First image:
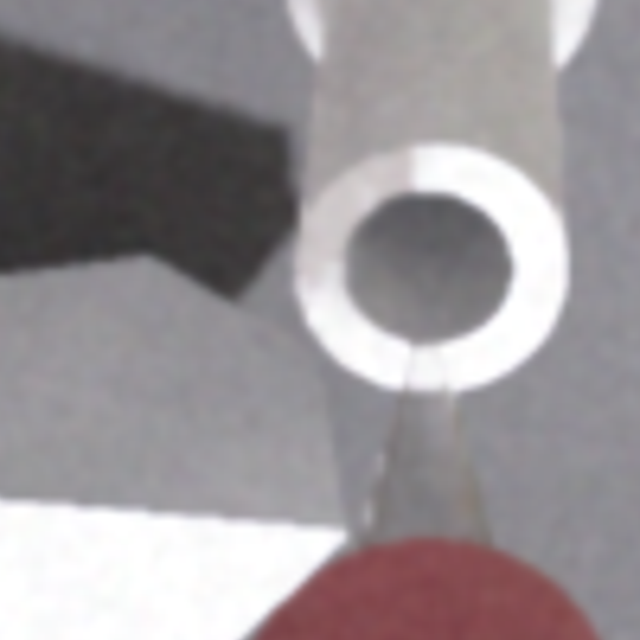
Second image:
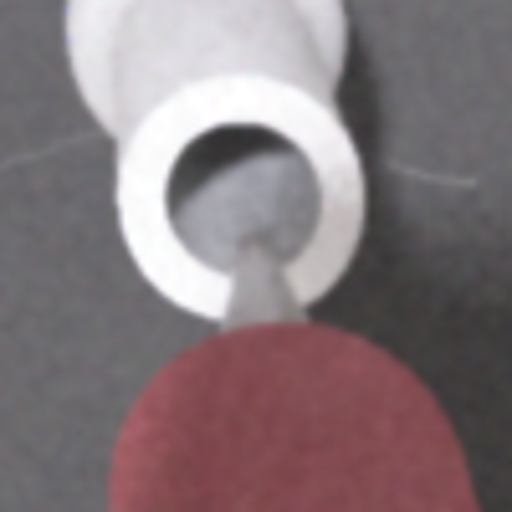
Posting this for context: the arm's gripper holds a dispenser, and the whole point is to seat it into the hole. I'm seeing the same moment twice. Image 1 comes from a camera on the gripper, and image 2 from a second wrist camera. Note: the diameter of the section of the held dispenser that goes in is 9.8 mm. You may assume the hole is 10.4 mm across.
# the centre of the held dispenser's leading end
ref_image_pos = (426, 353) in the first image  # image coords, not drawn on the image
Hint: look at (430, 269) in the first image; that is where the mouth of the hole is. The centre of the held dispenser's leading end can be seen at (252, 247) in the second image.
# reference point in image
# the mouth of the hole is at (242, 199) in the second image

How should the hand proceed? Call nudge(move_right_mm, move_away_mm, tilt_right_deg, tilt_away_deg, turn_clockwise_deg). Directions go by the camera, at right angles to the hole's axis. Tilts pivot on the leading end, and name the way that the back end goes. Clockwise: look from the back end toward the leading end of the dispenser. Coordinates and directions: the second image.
nudge(0.0, 0.0, 1, -2, 0)
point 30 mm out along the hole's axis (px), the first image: (420, 518)
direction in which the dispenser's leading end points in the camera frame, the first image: [-0.08, -0.33, 0.94]
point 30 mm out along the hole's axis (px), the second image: (273, 343)
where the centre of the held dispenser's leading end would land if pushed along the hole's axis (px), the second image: (242, 199)
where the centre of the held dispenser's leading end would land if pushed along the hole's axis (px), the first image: (430, 268)
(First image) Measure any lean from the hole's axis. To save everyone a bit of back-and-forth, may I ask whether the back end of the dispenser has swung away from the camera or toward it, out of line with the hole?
Toward
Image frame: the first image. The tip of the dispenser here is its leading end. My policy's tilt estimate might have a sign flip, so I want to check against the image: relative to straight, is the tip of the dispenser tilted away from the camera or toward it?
The tip is tilted away from the camera.
